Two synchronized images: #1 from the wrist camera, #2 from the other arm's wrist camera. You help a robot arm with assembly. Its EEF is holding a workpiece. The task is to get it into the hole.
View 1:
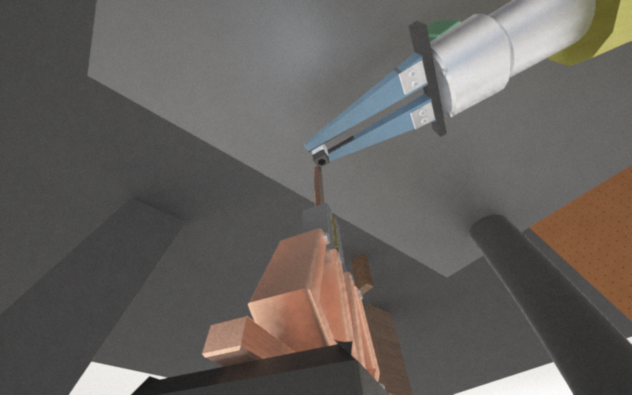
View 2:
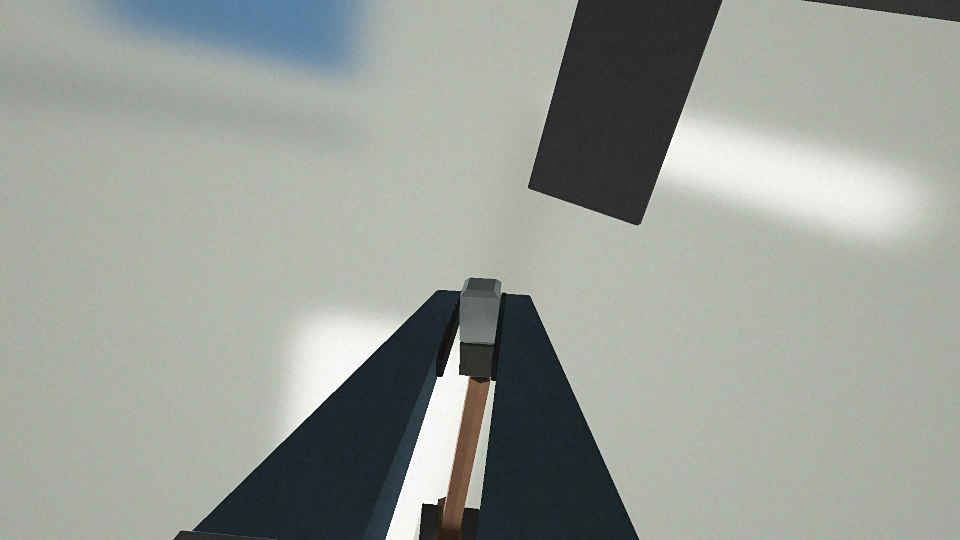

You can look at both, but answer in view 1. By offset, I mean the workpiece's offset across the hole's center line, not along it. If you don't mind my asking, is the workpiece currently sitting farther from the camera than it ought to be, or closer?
farther

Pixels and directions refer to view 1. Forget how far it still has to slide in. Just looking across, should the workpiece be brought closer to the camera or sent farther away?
closer

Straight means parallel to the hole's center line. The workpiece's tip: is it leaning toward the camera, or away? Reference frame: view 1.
away

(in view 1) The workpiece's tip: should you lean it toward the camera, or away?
toward

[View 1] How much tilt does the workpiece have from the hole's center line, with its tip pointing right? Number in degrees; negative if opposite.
3

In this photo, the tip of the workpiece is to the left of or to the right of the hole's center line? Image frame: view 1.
left

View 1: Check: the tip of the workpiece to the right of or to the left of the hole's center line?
left

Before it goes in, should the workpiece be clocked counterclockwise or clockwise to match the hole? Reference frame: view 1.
counterclockwise
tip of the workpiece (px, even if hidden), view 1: [317, 168]
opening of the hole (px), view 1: [321, 162]
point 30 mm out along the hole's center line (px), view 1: [326, 187]
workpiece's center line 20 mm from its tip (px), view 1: [318, 182]
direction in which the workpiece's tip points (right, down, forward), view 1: [-0.03, -0.62, 0.78]
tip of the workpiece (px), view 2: [480, 375]
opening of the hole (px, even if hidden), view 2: [479, 366]
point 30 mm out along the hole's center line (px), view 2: [477, 455]
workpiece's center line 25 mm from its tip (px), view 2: [466, 445]
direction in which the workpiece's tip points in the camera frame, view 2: [0.17, -0.92, -0.36]
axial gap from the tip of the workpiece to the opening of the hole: 0.0056 m
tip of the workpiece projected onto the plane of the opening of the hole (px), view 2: [480, 357]
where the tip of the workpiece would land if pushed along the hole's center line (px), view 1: [316, 164]
